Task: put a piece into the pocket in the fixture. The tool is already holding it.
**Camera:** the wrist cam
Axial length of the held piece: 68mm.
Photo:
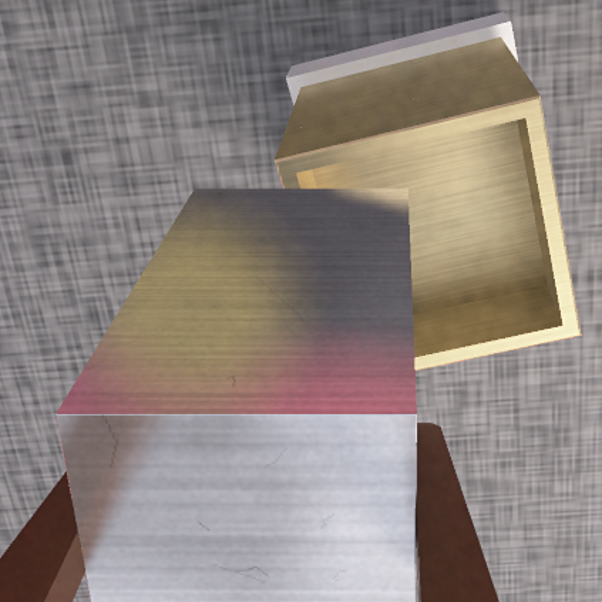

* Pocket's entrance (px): [434, 252]
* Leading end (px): [305, 286]
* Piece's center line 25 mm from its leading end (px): [290, 357]
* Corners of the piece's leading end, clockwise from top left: [194, 188], [408, 188], [406, 375], [212, 375]
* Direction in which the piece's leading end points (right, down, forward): [0.02, -0.44, 0.90]
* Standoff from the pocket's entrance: 11.3 mm
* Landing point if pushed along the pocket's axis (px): [310, 260]
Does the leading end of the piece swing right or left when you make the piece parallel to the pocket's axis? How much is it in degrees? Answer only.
1° left
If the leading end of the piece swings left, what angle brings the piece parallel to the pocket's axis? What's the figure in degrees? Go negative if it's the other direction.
+1
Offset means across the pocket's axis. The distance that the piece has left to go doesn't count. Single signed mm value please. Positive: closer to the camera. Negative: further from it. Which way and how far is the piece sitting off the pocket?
-2.2
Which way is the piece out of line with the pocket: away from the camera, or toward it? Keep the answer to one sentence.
It is out of line away from the camera.
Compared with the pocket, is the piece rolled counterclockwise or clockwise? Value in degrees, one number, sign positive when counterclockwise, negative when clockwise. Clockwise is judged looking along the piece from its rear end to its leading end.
-13
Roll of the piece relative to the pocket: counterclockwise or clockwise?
Clockwise
